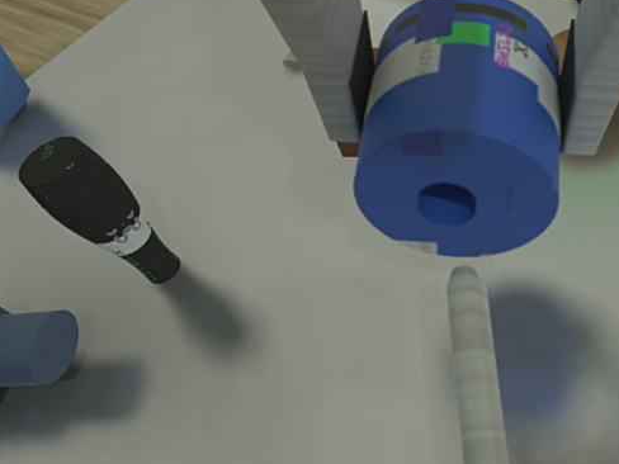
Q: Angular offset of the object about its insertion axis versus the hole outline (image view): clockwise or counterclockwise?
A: counterclockwise

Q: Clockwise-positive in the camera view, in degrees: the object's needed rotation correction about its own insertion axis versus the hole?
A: 30°

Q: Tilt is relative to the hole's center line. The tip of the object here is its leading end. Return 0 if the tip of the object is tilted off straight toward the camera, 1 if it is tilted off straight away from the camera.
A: 0

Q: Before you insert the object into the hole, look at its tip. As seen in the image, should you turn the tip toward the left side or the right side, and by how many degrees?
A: The right side, 10 degrees

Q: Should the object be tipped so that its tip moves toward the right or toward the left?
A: Its tip should move toward the right.

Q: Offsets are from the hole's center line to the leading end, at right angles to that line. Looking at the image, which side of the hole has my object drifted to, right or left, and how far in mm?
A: Right, 4.8 mm

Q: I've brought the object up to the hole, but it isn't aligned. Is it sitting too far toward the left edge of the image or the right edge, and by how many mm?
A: The right edge, 4.8 mm

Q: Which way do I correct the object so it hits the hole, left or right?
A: left

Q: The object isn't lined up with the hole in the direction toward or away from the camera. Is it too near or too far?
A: Too far

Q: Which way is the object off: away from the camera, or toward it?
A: away

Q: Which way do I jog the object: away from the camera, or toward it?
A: toward
